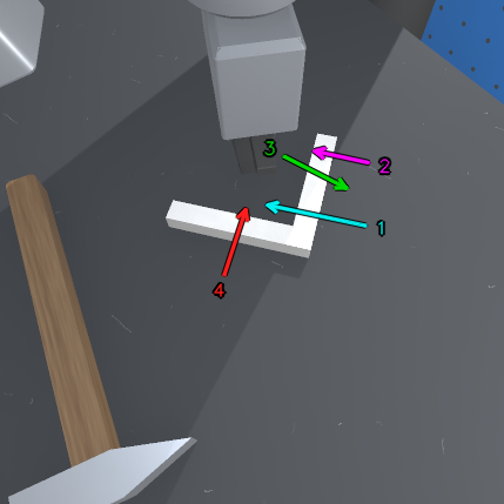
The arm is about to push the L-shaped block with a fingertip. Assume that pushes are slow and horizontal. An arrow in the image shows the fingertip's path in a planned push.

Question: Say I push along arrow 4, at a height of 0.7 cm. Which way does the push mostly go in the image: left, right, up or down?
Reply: up

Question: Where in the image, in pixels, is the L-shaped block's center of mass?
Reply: [275, 207]

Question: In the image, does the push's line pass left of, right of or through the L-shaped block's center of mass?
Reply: Left of it

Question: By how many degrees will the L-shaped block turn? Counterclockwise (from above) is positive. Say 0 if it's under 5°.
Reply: -14
